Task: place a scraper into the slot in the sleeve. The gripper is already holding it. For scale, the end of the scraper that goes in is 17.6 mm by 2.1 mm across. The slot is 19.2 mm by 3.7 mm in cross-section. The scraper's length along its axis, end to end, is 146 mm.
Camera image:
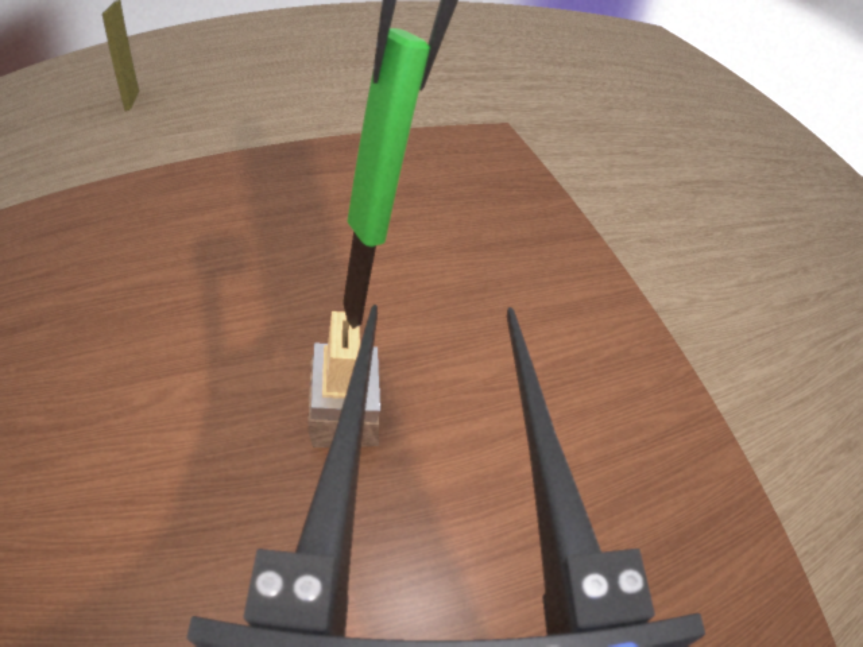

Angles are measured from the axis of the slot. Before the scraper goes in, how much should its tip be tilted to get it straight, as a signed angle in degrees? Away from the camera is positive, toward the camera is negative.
+6°
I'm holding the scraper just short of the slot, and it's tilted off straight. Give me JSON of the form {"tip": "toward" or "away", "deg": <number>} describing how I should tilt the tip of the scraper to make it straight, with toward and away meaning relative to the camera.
{"tip": "away", "deg": 6}
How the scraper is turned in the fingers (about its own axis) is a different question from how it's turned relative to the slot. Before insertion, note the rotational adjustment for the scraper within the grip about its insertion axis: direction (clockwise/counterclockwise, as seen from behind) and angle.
Clockwise, 25°
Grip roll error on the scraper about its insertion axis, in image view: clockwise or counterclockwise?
counterclockwise
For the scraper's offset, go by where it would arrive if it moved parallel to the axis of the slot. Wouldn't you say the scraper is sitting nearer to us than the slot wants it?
Yes
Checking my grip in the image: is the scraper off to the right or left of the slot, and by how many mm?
Right, 1.7 mm
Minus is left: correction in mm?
-1.7 mm
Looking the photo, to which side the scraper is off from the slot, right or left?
Right
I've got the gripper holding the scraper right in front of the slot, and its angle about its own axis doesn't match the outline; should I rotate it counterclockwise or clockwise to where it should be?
Rotate it 25° clockwise.
